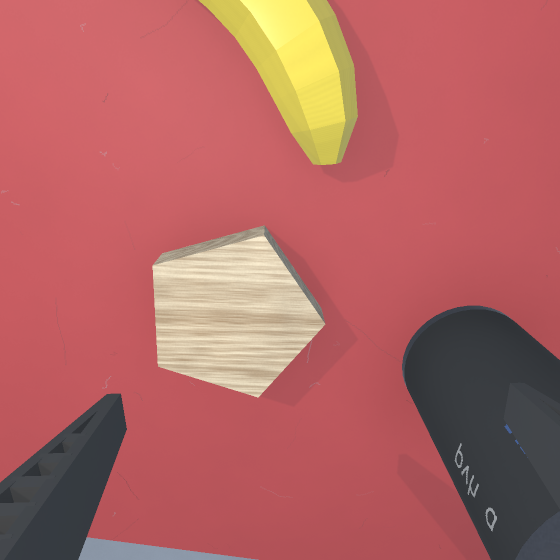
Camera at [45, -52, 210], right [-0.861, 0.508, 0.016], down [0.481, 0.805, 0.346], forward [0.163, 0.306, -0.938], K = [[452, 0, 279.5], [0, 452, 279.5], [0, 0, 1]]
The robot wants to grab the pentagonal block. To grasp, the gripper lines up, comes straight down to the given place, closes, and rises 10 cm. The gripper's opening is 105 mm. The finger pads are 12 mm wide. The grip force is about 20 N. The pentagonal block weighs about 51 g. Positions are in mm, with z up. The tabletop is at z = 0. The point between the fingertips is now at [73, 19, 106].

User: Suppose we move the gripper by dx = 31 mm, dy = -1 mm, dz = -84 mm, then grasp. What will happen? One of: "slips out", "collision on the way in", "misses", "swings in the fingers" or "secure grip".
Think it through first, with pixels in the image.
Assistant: Open fingertips: [124, 326] and [353, 320]
Their height above the table: 22 mm
Way in: clear.
Between the pads: nothing. They close 3 mm short of it.
Answer: misses

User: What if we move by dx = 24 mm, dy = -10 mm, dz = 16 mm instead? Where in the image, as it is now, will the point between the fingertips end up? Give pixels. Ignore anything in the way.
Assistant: [214, 461]

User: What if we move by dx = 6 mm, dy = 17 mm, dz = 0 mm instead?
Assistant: [325, 457]

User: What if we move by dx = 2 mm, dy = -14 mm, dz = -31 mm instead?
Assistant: [281, 322]

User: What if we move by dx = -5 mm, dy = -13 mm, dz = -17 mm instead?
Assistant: [304, 332]

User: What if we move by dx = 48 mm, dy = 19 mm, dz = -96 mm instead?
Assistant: [233, 358]

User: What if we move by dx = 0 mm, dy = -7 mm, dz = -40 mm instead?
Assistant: [296, 323]

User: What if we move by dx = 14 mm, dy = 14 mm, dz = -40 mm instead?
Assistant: [290, 385]

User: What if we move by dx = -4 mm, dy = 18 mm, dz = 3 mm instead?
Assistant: [362, 453]
